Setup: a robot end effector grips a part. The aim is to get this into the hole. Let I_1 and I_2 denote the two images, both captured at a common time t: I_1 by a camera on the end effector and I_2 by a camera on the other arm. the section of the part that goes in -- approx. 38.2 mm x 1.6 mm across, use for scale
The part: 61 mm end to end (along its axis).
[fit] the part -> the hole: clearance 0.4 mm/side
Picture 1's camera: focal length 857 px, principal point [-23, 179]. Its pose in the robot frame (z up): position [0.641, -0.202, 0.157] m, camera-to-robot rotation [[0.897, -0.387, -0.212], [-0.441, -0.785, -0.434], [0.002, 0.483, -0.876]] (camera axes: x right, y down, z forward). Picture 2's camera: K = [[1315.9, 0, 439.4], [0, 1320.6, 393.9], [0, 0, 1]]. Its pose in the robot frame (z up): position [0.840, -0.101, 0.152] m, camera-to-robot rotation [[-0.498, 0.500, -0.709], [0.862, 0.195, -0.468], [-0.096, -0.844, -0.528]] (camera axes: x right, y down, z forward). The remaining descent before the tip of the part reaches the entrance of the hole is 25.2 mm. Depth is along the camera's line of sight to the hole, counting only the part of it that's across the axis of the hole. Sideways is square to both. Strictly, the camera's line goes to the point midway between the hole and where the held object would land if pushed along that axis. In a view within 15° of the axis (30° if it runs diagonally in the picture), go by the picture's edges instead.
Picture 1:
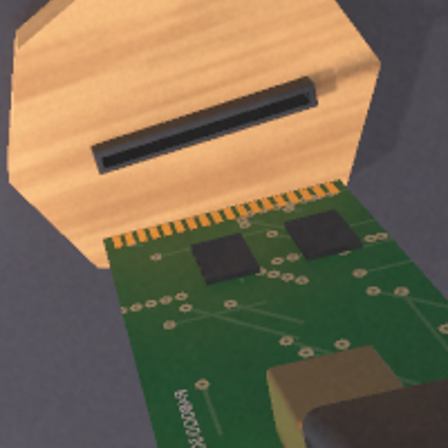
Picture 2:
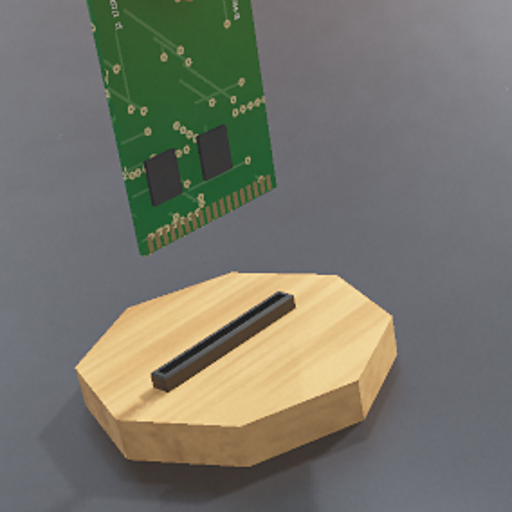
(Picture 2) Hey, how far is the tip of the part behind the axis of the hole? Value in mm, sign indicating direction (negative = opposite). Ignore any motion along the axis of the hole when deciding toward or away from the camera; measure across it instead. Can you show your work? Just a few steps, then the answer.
Picture 2: tip at [211, 220], hole at [224, 331]
Picture 1: tip at [219, 213], hole at [204, 131]
Let g be the gap along the axis, d the offset away from picture 2's camera, and s the offset to the right in picture 2
s ≈ 2.0 mm
In picture 2 it looks 23.9 mm out along the axis: 0.89 g + 0.47 d = 23.9
In picture 1 it looks -4.0 mm across the axis (right is positive): -0.79 d - 0.61 s = -4.0
Solving: g = 25.0 mm, d = 3.5 mm
Final answer: 3.5
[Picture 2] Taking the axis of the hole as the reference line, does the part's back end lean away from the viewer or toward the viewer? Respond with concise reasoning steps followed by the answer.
If it were straight, the part would be seen about 67° from end-on
It's seen about 64° from end-on
Its back end leans 67 - 64 = 3° toward the viewer, so its tip points away from the viewer
Final answer: toward
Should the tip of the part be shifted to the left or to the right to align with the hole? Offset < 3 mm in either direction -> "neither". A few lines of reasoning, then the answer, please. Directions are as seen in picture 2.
Tip at [211, 220], hole at [224, 331]
Gap along the axis ≈ 25.2 mm
Pushed straight in, it lands at [232, 323]
Its miss has a component of 9.2 px to the right
Scale that way ≈ 4.51 px/mm
Offset = 9.2 / 4.51 = 2.0 mm
Final answer: neither
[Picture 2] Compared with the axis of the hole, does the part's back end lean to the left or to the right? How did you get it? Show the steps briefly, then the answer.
Tip at [211, 220]
30 mm back along its center line: [188, 86]
If it were straight, that would be at [183, 84]
The difference has a component of 4.0 px to the right
At about 4.99 px/mm, that's 4.0 / 4.99 = 0.8 mm
Its back end leans asin(0.8 / 30) = 2° that way, so its tip points to the left
Final answer: right
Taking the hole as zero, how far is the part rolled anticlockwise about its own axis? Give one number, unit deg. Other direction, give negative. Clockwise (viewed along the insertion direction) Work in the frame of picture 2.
-4
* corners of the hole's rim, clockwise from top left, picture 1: [101, 158], [308, 91], [311, 103], [104, 168]
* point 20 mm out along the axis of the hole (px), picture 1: [232, 183]
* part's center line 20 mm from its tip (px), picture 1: [255, 279]
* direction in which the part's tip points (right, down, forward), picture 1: [0.00, -0.43, 0.90]
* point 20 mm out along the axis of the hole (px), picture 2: [207, 250]
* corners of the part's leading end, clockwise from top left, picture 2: [140, 255], [271, 186], [276, 187], [145, 257]
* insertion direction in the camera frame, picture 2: [0.10, 0.84, 0.53]
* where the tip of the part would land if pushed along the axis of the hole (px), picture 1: [185, 143]
